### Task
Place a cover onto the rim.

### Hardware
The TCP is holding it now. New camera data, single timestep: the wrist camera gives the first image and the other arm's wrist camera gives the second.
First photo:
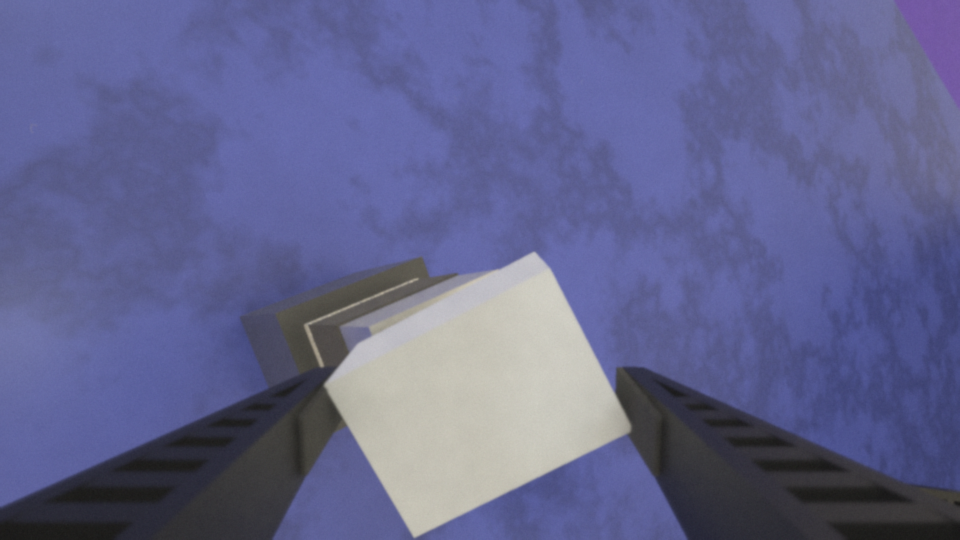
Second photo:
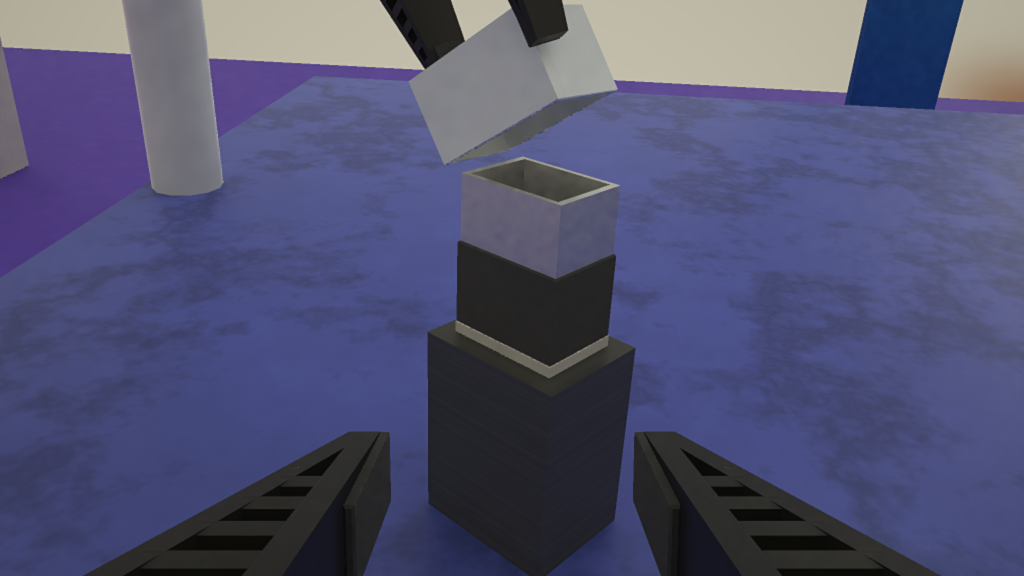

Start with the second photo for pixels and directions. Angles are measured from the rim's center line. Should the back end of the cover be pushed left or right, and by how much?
Right, 26°
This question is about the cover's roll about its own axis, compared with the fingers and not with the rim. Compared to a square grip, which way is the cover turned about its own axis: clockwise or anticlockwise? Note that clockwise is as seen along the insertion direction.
anticlockwise
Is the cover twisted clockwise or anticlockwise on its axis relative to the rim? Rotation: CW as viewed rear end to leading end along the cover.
anticlockwise
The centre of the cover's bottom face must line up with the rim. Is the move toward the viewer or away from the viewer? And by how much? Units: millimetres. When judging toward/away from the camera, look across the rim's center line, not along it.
1 mm toward
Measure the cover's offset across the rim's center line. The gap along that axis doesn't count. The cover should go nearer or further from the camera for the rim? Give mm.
Nearer, 1 mm.
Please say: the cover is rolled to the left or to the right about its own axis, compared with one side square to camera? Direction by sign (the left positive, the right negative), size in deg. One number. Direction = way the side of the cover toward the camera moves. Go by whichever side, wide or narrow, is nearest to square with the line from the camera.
+33
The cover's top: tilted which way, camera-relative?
Away from the camera.
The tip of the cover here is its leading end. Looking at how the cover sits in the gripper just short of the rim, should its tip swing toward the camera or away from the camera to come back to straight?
Its tip should swing 23° away from the camera.
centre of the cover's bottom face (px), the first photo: (479, 361)
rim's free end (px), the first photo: (457, 346)
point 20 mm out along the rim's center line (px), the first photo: (498, 349)
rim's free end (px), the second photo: (540, 178)
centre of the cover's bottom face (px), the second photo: (530, 128)
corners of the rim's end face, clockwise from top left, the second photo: (461, 172), (522, 156), (620, 185), (560, 205)
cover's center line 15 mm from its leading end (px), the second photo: (512, 84)
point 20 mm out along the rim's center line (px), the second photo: (543, 117)
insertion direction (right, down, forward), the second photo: [-0.04, 0.90, 0.43]
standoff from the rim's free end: 16 mm
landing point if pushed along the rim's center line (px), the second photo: (528, 177)
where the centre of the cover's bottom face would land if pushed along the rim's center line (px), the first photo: (448, 357)
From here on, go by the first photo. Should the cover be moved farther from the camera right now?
Yes
